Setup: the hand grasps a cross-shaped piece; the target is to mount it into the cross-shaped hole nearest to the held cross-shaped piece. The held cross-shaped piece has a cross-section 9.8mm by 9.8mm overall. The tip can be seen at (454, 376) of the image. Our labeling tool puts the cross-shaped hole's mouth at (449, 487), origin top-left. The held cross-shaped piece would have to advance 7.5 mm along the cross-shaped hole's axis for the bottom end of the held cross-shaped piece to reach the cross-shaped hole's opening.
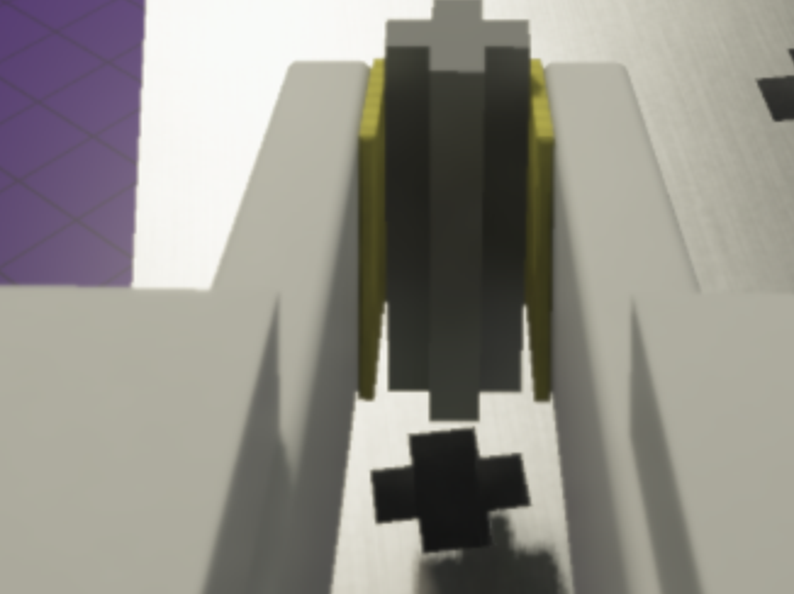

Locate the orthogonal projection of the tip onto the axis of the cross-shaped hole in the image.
(445, 412)

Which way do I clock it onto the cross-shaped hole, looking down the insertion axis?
Counterclockwise

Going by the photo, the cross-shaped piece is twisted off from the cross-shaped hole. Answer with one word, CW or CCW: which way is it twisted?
CW

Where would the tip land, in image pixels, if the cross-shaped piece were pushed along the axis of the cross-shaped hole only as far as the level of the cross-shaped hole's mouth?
(458, 450)

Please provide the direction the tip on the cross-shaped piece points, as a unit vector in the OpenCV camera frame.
[0.00, 0.91, 0.41]

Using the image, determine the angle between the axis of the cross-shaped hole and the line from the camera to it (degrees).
43 deg

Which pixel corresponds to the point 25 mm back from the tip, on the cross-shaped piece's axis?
(457, 86)

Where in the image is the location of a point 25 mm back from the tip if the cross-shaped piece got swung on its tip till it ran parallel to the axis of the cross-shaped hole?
(440, 99)

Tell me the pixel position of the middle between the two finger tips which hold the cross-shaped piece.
(456, 173)

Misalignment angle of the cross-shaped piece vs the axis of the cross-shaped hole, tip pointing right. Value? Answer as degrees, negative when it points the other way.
-3

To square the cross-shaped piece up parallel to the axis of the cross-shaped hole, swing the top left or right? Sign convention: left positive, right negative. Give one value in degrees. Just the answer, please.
3

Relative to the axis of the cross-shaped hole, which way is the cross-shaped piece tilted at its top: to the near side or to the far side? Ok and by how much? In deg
far side, 3 deg

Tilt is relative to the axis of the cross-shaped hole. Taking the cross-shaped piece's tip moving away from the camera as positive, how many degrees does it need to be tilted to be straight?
3°

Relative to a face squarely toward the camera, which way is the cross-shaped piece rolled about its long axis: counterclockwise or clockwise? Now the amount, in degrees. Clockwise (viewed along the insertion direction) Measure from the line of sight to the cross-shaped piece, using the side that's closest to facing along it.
0 deg

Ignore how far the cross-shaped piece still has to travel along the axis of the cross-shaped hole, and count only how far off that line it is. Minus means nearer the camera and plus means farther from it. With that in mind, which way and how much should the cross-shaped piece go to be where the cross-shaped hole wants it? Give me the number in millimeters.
-3.6 mm

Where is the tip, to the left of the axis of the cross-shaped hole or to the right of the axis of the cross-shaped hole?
right

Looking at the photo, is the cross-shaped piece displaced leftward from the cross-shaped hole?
No

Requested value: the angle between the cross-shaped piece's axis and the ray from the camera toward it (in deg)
49 deg
